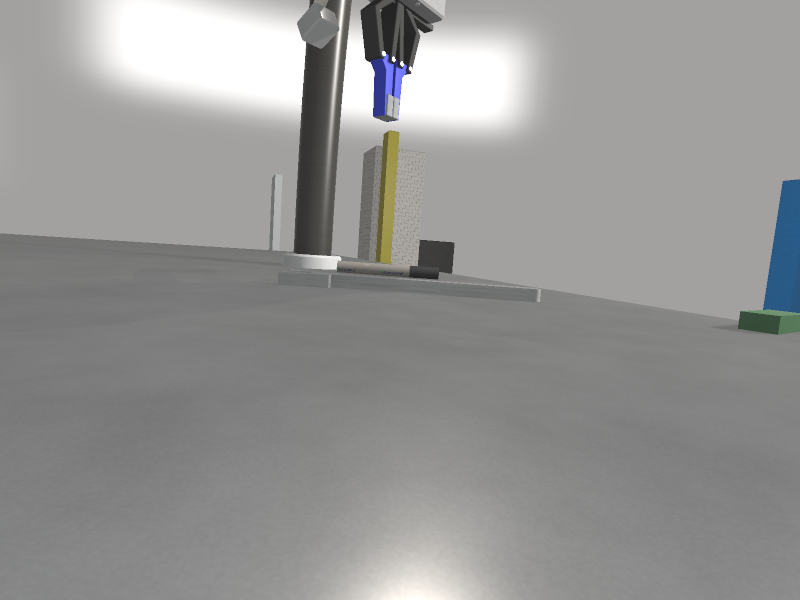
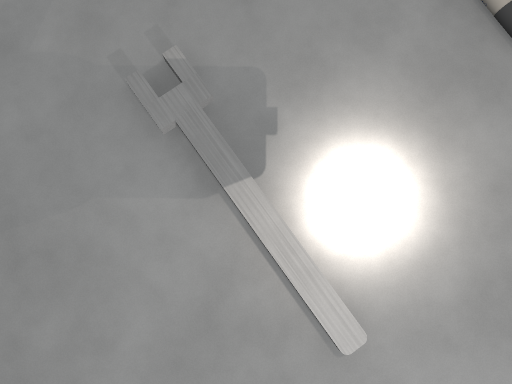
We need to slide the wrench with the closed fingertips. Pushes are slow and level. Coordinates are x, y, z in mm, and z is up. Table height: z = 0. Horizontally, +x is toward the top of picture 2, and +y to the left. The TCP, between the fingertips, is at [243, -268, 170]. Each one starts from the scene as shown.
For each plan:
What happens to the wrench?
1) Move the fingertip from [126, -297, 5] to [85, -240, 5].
It slides, and turns clockwise by about 25° (seen from above).
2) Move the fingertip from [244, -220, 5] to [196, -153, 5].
It slides, and turns counterclockwise by about 35° (seen from above).
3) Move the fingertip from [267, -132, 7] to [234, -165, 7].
It slides along with almost no turn.
